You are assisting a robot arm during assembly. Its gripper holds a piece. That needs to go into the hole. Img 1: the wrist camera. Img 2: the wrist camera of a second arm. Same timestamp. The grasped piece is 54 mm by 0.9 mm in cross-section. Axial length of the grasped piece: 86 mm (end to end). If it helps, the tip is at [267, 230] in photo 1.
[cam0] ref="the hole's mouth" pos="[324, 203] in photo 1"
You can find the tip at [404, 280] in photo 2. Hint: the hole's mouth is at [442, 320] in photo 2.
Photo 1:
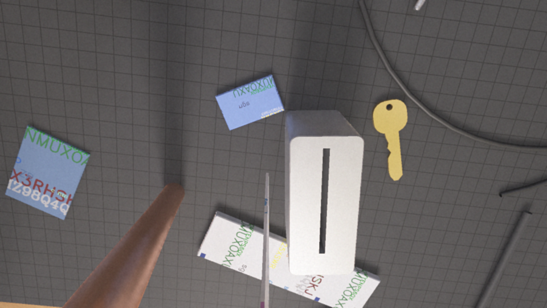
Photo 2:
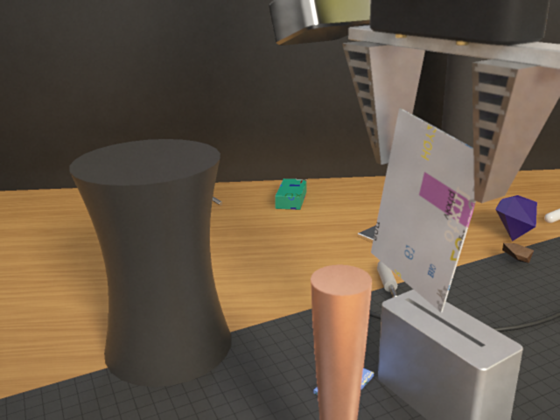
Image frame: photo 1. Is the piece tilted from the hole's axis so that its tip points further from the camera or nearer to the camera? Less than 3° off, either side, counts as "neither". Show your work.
If it were straight, the piece would be seen about 32° from end-on
It's seen about 43° from end-on
Its back end leans 43 - 32 = 11° further from the camera, so its tip points nearer to the camera
=> Nearer
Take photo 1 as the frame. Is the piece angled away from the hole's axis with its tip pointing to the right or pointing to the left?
Right
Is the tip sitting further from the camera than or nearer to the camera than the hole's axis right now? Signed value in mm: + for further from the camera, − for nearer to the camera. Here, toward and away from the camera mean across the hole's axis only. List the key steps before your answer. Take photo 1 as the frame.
Photo 1: tip at [267, 230], hole at [324, 203]
Photo 2: tip at [404, 280], hole at [442, 320]
Let g be the gap along the axis, d the offset away from photo 1's camera, and s the offset to the right in photo 1
s ≈ -25.6 mm
In photo 1 it looks 3.8 mm out along the axis: 0.48 g + 0.87 d + 0.14 s = 3.8
In photo 2 it looks 17.5 mm out along the axis: 0.84 g - 0.28 d + 0.47 s = 17.5
Solving: g = 32.1 mm, d = -9.2 mm
=> -9.2
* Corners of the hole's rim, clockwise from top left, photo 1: [322, 148], [330, 148], [325, 253], [318, 253]
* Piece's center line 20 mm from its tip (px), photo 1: [266, 272]
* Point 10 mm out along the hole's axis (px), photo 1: [327, 214]
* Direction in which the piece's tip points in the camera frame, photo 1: [0.01, -0.50, 0.86]
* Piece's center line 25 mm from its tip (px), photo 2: [413, 242]
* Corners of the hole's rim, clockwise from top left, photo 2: [404, 299], [408, 297], [485, 345], [481, 347]
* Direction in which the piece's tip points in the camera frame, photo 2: [-0.07, 0.84, 0.54]
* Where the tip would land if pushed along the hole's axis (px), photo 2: [400, 332]
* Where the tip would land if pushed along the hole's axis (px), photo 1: [268, 194]
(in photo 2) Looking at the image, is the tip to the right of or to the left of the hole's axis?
Left
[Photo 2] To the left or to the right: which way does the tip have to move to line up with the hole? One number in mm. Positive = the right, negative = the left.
21.8
